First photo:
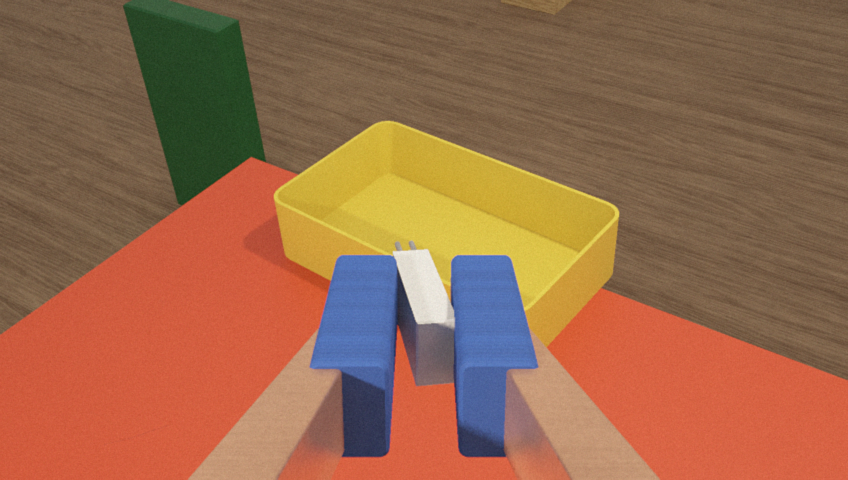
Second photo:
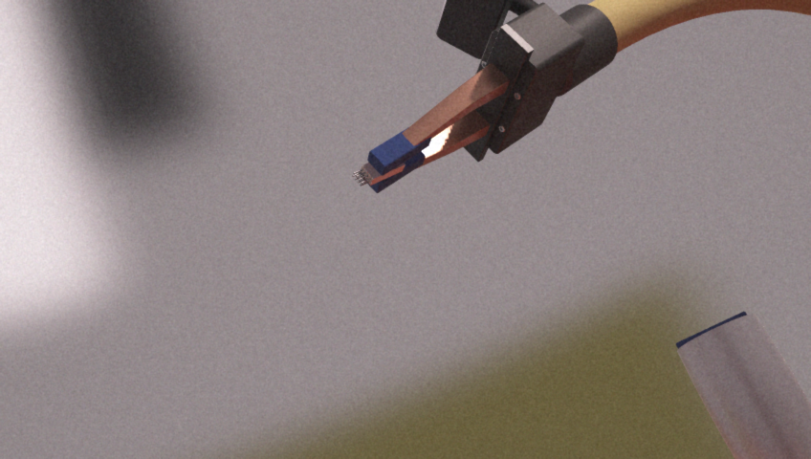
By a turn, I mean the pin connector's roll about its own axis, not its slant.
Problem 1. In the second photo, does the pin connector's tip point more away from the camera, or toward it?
Toward
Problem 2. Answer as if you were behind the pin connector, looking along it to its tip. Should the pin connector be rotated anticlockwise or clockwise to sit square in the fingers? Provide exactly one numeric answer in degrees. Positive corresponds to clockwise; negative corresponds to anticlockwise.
0
